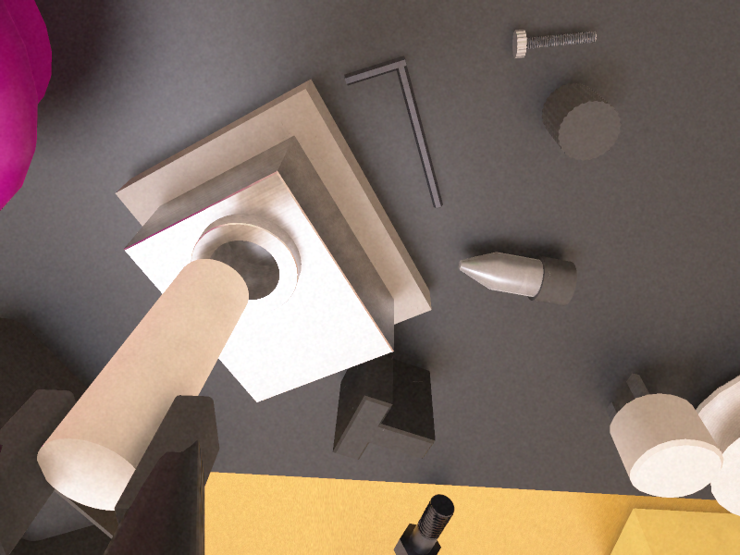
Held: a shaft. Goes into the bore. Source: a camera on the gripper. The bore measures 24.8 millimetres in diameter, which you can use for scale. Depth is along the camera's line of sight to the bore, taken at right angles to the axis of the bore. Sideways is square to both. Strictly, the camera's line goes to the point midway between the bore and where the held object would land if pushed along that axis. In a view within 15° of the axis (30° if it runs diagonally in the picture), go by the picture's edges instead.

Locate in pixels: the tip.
(213, 289)
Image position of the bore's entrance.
(244, 271)
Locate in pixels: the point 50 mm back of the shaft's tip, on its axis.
(142, 397)
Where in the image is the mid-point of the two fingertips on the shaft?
(130, 420)
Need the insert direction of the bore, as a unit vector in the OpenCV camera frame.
[0.03, -0.54, 0.84]
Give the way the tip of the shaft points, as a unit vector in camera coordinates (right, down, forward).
[0.12, -0.53, 0.84]
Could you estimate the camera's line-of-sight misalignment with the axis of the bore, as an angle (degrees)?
35.5 degrees
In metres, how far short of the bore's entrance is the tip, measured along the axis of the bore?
0.0103 m
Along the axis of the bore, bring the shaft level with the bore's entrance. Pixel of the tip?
(221, 273)
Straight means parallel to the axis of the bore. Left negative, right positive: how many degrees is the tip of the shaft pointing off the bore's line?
4.5°
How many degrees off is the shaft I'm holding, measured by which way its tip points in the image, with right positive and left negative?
4.5°
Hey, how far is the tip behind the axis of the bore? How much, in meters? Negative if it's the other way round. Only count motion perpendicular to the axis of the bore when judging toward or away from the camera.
+0.0048
